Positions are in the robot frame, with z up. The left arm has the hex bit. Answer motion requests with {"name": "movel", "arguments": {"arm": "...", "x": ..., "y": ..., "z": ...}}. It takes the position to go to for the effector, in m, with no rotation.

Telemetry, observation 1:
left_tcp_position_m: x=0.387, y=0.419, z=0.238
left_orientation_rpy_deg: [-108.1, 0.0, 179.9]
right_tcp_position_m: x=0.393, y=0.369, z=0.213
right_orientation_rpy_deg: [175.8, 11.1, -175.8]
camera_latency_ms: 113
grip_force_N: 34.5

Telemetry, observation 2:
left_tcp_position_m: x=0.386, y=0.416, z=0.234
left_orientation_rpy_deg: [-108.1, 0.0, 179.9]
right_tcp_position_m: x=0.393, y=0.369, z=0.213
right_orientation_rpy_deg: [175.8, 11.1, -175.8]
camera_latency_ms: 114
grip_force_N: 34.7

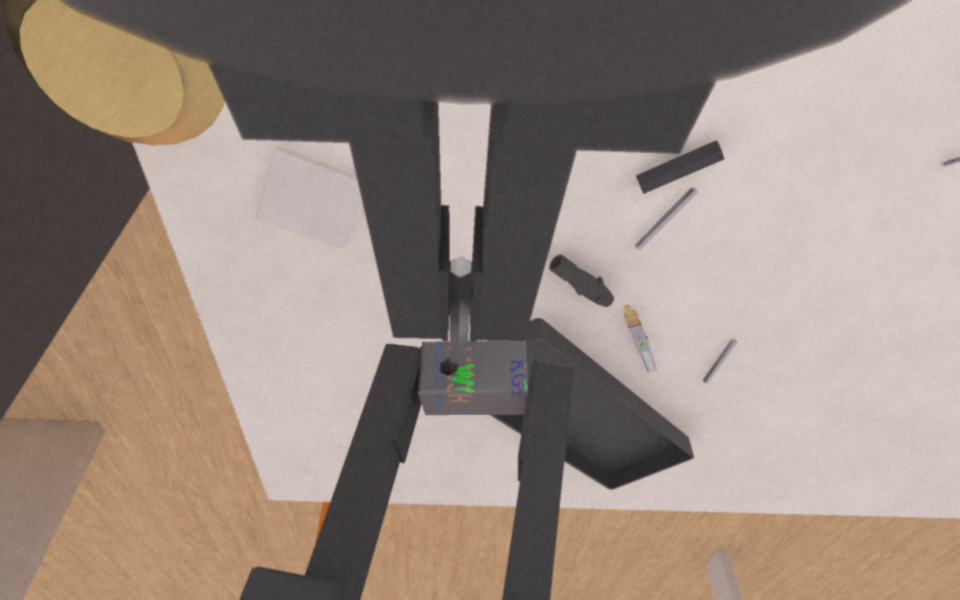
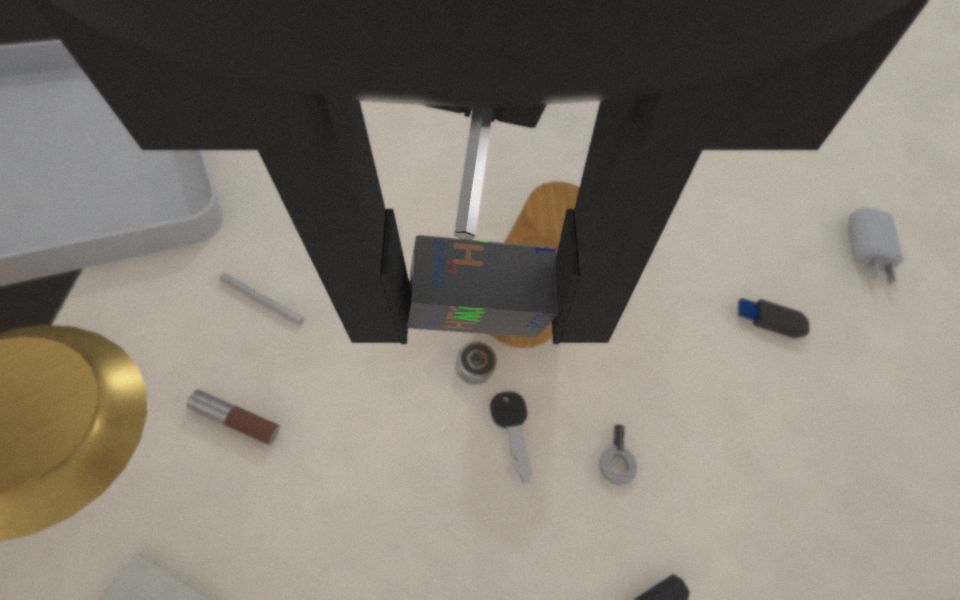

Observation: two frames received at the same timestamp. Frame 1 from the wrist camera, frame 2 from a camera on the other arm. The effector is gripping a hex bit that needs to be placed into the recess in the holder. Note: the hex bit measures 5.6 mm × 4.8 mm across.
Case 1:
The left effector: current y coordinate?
0.416 m
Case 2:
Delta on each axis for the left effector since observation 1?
x=-0.001, y=-0.003, z=-0.004
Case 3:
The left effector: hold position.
{"name": "movel", "arguments": {"arm": "left", "x": 0.386, "y": 0.416, "z": 0.234}}
